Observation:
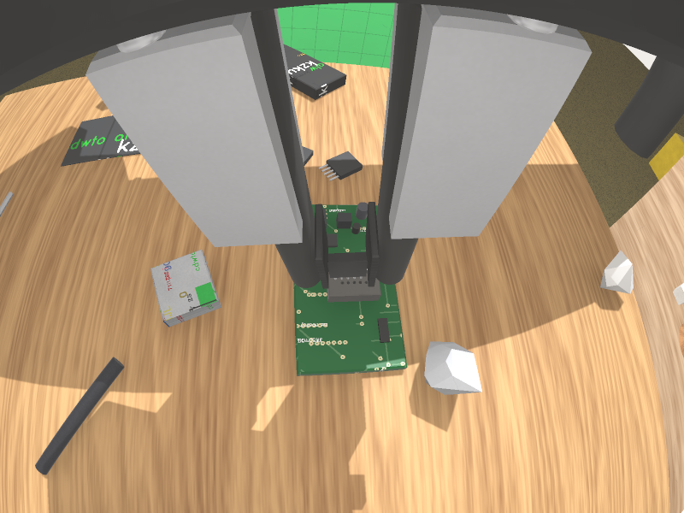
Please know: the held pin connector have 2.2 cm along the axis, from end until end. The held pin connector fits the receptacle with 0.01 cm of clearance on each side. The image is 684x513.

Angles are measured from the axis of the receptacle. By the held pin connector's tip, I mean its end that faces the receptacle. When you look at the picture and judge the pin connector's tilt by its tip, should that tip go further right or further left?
The tip should go further left.

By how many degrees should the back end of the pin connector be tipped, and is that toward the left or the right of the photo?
6°, toward the right.

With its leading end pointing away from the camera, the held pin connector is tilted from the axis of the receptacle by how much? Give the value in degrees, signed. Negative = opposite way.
9

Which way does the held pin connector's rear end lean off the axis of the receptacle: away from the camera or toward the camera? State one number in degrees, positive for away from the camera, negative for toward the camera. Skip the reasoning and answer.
-9

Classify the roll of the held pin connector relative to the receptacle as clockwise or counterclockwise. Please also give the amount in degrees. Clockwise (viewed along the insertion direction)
2 deg clockwise

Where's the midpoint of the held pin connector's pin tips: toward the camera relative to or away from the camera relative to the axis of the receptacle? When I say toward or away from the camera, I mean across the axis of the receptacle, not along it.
toward

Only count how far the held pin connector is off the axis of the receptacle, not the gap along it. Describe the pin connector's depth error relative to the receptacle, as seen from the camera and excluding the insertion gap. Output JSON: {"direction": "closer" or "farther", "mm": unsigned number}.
{"direction": "closer", "mm": 2.3}

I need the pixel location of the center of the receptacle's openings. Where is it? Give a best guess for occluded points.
(354, 282)

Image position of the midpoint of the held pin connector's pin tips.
(348, 278)

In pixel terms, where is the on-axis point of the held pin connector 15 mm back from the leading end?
(347, 264)

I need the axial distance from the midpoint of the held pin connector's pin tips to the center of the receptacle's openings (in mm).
6.6

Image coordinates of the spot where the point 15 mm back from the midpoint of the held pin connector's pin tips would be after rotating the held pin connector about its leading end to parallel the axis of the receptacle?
(353, 260)

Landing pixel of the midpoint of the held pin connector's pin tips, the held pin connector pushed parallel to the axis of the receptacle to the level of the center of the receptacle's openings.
(346, 284)
